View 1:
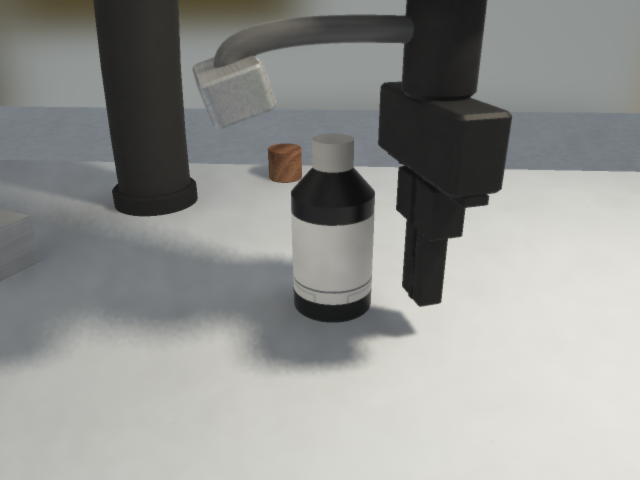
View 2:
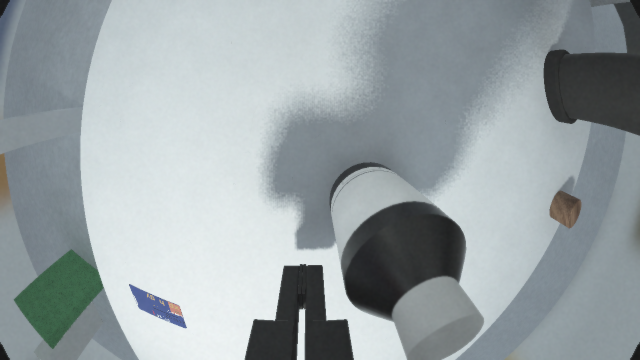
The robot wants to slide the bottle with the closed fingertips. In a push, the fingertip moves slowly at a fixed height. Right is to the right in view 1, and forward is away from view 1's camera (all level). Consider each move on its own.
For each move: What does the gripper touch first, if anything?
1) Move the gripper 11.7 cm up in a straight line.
Nothing
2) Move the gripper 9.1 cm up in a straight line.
Nothing
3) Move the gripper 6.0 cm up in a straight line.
Nothing
